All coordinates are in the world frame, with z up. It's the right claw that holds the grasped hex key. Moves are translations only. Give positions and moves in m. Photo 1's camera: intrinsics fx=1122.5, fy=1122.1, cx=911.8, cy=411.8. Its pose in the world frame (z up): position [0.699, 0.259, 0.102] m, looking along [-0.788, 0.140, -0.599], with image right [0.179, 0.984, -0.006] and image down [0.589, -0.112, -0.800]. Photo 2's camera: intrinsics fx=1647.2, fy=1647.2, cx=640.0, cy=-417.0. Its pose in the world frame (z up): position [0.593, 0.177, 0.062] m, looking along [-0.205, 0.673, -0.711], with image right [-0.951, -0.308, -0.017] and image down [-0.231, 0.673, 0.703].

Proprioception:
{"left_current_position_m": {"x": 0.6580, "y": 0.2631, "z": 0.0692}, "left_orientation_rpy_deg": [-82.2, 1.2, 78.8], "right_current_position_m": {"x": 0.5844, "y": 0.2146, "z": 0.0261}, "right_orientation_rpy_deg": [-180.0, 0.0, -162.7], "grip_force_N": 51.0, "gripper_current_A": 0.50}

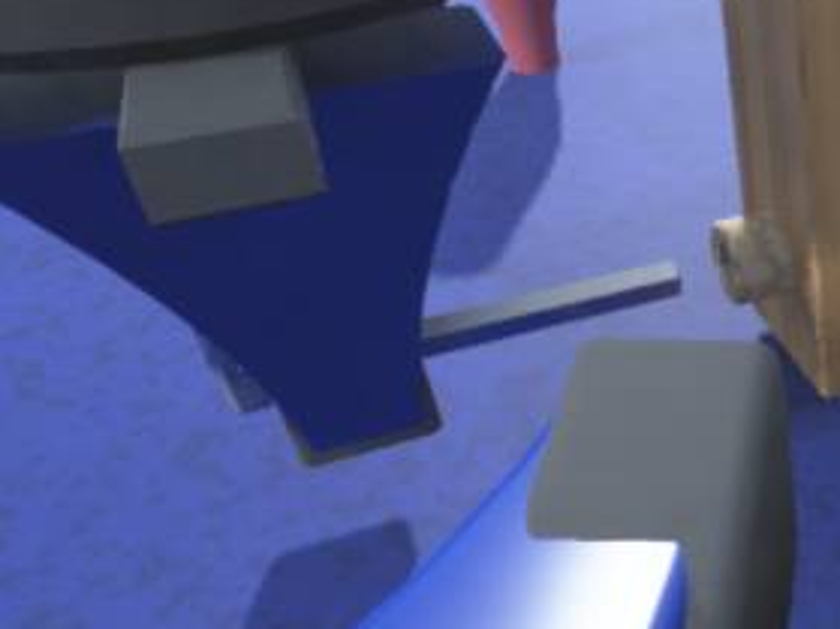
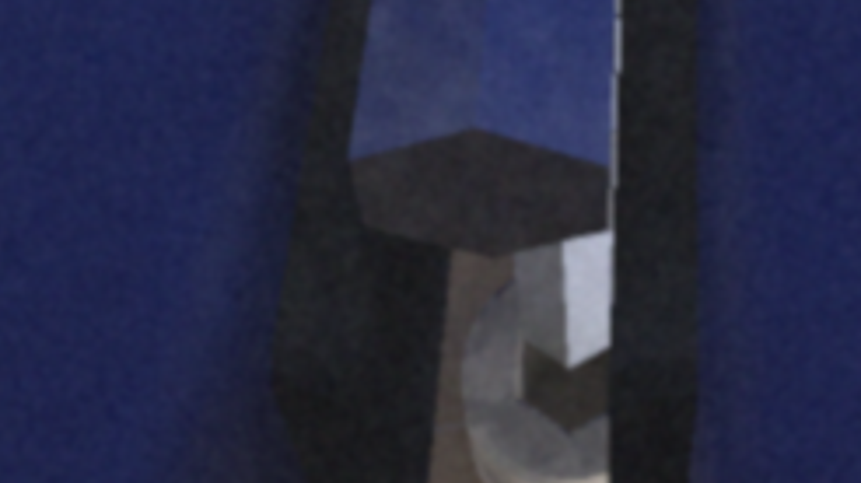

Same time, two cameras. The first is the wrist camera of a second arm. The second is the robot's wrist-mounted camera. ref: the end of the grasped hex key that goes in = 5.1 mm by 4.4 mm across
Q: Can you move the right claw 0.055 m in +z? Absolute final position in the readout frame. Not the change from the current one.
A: {"x": 0.5844, "y": 0.2146, "z": 0.0811}
